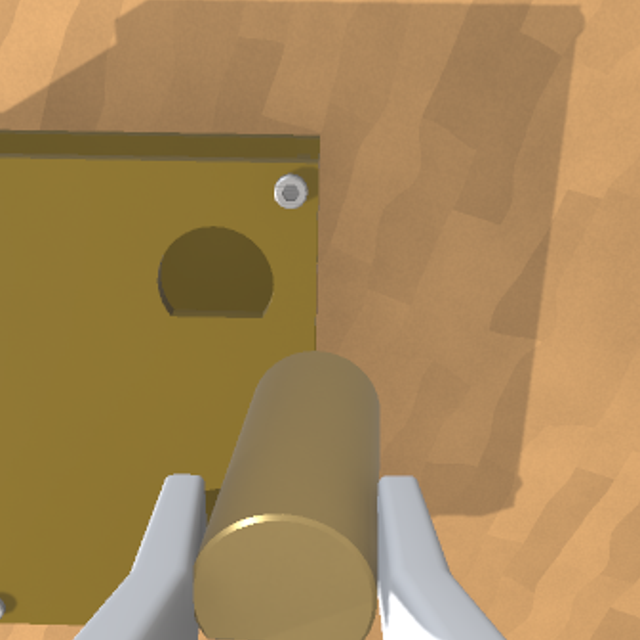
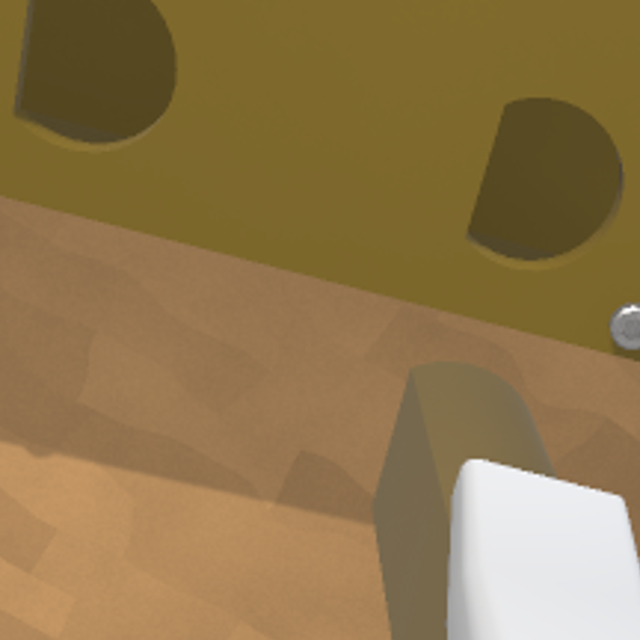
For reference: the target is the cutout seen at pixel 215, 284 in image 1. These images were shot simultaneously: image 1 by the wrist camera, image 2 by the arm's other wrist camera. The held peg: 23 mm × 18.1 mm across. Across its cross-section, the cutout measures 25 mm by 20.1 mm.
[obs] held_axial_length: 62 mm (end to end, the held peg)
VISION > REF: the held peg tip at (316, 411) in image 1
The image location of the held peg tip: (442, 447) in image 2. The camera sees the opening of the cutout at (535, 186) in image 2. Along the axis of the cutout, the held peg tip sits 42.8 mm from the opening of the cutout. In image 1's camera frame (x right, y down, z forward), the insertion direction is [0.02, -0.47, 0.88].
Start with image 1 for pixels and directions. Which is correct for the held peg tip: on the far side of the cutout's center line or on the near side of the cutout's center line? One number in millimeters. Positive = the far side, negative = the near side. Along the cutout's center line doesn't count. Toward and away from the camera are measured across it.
+4.8

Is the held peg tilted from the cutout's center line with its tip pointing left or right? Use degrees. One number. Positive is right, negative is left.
+4

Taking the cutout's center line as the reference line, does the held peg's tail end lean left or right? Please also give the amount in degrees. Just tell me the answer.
Left, 4°

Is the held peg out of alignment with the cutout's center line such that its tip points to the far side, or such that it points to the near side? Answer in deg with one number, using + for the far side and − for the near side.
+4

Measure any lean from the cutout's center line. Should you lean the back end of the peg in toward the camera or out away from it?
away

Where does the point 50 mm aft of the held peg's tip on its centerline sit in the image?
(290, 552)

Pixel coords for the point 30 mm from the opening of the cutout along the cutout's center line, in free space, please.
(198, 337)

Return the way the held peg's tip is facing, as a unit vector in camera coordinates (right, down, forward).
[0.08, -0.40, 0.91]

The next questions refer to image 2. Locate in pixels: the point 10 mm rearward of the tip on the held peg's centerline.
(452, 485)

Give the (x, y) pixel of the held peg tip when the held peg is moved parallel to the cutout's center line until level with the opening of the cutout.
(435, 313)

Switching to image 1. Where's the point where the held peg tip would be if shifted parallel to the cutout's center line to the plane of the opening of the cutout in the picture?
(318, 323)

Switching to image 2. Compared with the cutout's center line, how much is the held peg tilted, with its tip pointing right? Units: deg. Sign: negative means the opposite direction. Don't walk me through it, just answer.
-6
